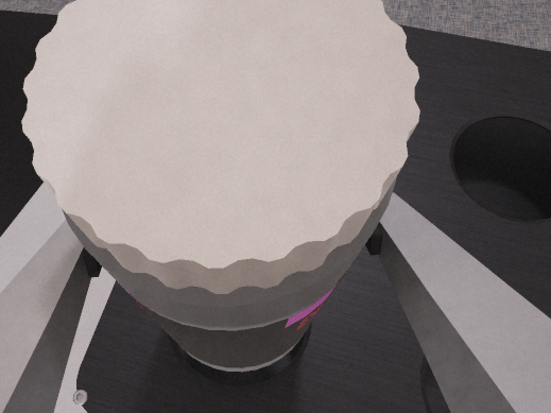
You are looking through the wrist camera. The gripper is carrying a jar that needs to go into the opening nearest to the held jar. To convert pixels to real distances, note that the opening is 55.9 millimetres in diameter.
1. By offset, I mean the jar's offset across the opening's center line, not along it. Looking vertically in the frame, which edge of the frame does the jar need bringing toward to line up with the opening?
The bottom edge
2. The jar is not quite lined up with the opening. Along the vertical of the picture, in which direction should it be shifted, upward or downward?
Downward
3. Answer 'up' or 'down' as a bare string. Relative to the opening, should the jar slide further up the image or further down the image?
down
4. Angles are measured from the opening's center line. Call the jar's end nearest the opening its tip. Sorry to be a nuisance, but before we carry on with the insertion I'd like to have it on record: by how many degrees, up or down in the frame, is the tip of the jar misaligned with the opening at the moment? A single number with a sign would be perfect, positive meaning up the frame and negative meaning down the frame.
+3°
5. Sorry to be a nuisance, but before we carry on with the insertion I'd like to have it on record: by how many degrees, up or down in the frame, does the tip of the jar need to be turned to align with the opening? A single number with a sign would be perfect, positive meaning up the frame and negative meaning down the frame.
-3°
